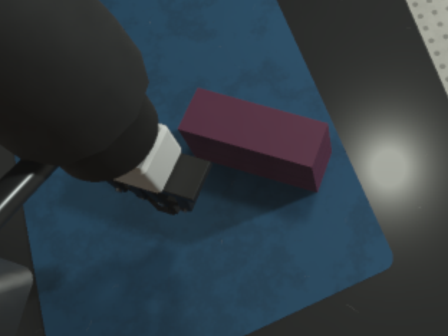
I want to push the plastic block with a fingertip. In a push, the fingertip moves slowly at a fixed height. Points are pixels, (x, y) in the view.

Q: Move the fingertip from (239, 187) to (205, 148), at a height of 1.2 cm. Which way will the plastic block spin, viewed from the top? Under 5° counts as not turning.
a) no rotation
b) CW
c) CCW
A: b
